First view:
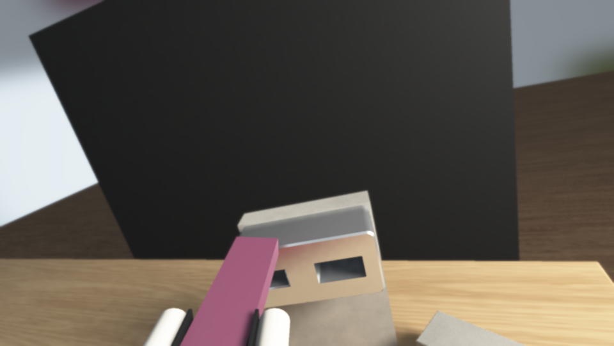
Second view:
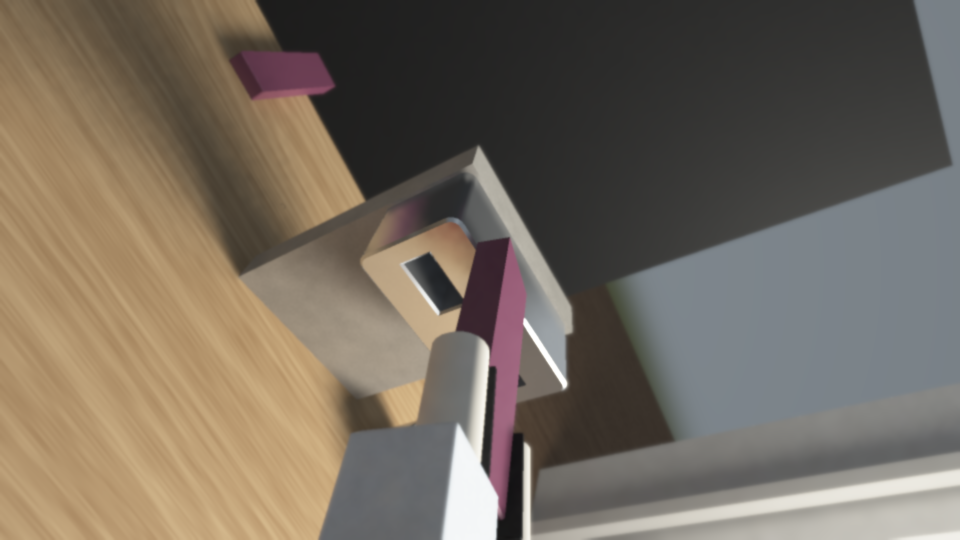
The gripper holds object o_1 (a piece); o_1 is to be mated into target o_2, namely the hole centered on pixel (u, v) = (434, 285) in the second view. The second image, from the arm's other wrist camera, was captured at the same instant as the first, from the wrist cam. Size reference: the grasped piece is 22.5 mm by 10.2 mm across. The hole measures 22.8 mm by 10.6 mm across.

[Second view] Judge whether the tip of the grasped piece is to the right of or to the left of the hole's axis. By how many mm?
Right, 21 mm
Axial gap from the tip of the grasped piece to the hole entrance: 2 mm
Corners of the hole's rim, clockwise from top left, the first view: (246, 276), (284, 270), (289, 285), (251, 291)
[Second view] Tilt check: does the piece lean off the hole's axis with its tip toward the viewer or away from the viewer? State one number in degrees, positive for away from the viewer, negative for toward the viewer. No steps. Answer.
-1
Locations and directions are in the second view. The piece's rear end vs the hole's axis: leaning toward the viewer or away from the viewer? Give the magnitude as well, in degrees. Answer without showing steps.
Away, 1°
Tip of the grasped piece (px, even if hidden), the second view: (503, 267)
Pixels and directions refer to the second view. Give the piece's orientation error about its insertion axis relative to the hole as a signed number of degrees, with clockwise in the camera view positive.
14°
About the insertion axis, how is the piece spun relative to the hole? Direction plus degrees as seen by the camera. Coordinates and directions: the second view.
CW 14°
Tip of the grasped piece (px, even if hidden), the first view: (258, 244)
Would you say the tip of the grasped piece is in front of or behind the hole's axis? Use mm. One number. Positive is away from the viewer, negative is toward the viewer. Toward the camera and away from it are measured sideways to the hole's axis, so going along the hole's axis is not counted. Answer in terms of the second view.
-15
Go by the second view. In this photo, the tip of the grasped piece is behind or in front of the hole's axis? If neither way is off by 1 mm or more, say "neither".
In front
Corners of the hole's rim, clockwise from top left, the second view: (402, 265), (429, 254), (464, 304), (439, 313)
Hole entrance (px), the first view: (267, 281)
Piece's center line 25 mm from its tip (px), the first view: (246, 274)
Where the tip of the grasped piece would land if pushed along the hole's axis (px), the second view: (503, 264)
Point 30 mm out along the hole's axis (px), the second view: (414, 348)
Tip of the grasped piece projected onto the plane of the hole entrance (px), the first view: (258, 242)
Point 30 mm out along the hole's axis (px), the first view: (255, 321)
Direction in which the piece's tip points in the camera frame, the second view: [0.13, -0.59, 0.80]
